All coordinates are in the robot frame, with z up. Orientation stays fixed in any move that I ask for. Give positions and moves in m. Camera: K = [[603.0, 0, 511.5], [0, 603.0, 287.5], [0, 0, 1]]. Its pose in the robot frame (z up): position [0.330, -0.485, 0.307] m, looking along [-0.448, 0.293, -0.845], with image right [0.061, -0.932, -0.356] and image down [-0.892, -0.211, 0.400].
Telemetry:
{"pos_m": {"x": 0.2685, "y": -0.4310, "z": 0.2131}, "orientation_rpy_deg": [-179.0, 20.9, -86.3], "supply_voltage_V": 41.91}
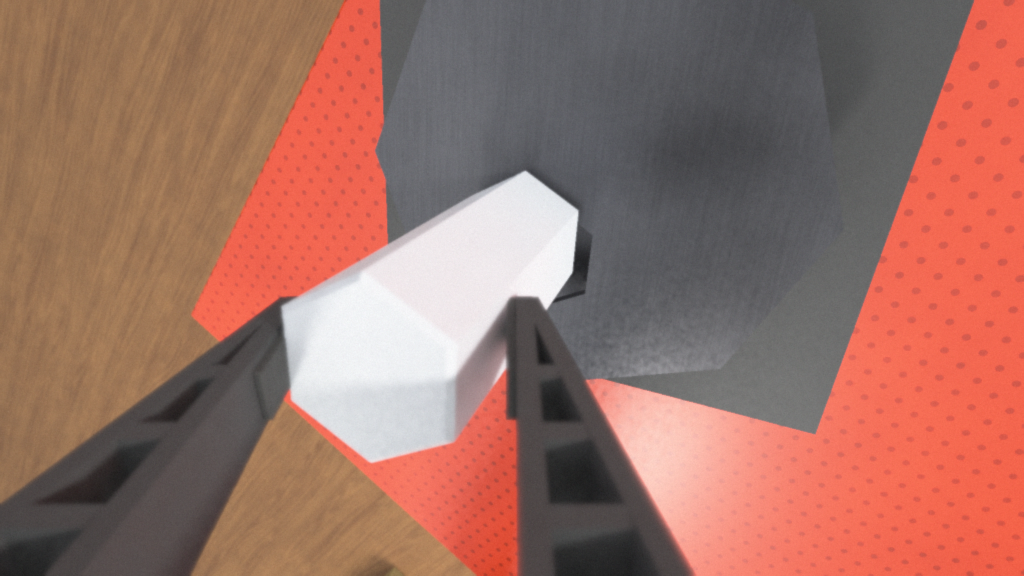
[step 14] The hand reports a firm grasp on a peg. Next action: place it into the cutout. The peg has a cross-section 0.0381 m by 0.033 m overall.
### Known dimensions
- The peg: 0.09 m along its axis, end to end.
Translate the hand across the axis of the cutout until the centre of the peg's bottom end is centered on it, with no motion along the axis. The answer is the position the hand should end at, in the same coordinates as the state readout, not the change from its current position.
{"x": 0.2612, "y": -0.4349, "z": 0.2131}

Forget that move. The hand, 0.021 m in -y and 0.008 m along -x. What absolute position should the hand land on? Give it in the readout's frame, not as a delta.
{"x": 0.2605, "y": -0.4520, "z": 0.2131}
